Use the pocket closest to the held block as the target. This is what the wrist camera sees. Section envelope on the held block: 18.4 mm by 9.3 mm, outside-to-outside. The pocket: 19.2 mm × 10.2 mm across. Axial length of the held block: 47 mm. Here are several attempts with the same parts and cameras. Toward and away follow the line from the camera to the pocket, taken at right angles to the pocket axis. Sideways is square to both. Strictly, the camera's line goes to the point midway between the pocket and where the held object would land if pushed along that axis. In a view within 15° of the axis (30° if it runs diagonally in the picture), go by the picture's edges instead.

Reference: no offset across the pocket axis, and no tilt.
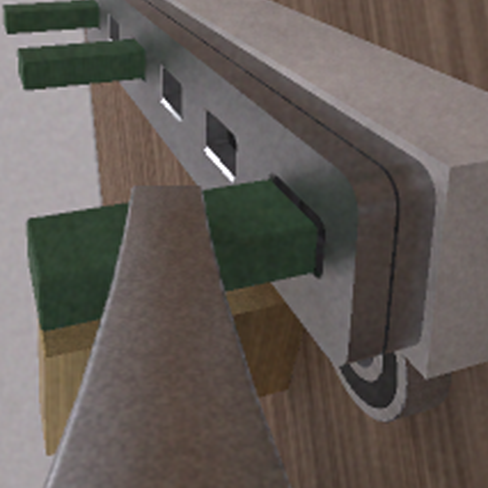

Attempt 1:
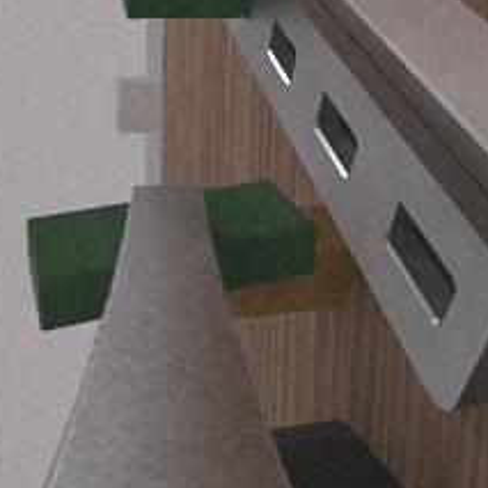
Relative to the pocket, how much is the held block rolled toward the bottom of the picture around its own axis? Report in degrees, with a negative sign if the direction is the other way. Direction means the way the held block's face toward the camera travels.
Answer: -16
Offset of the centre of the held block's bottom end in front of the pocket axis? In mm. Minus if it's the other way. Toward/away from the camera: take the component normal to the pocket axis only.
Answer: -3.9
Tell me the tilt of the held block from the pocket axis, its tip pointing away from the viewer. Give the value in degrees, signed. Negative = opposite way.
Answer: 4
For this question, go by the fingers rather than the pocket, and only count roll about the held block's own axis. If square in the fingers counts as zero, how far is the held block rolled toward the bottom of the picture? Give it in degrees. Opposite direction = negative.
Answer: 0

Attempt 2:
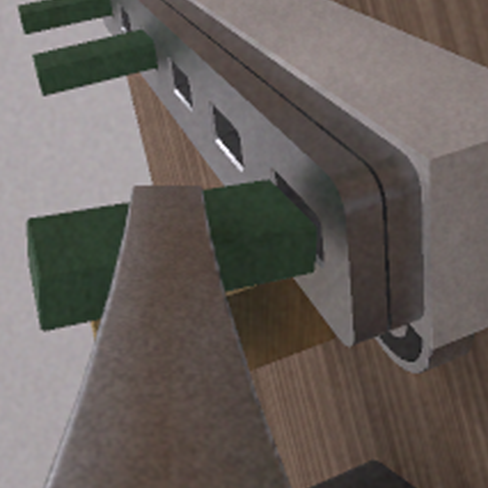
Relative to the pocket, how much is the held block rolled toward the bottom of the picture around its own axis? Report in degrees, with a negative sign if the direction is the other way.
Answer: -2
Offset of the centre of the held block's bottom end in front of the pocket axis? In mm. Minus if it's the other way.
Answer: 5.6
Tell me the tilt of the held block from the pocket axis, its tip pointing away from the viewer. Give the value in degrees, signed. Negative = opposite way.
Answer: 7
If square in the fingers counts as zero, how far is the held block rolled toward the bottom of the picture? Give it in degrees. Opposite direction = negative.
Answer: 0

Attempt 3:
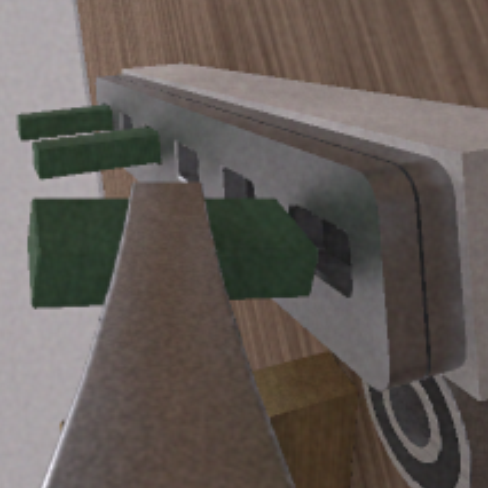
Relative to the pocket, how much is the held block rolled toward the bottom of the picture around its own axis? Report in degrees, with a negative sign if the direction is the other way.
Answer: 14
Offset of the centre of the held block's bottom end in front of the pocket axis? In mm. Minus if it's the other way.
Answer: -2.7
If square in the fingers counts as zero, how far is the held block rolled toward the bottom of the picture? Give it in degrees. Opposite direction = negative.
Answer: 0

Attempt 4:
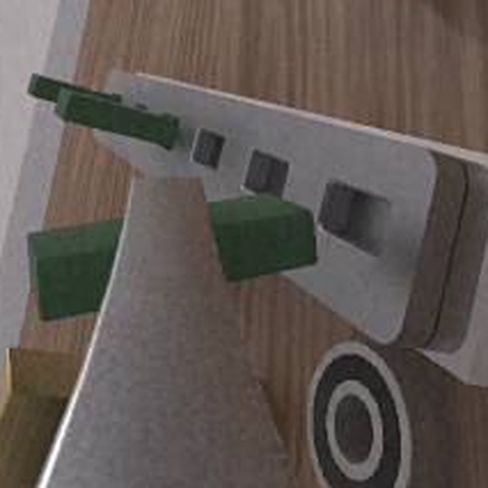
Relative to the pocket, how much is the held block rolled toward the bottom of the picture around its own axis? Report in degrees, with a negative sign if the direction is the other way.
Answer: -4
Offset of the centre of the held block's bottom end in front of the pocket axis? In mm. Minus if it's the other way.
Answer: 2.9
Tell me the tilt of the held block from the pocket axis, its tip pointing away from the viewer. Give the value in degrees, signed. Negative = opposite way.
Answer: -6
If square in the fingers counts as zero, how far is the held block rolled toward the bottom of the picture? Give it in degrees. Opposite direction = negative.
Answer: -18

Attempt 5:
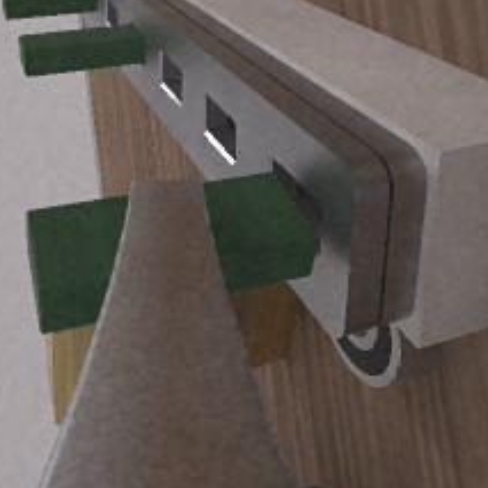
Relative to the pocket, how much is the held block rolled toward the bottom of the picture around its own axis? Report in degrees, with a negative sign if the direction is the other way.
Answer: 11
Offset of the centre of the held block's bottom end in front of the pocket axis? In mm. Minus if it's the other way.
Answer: 4.2
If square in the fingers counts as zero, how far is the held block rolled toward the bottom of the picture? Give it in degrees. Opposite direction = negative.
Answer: 12
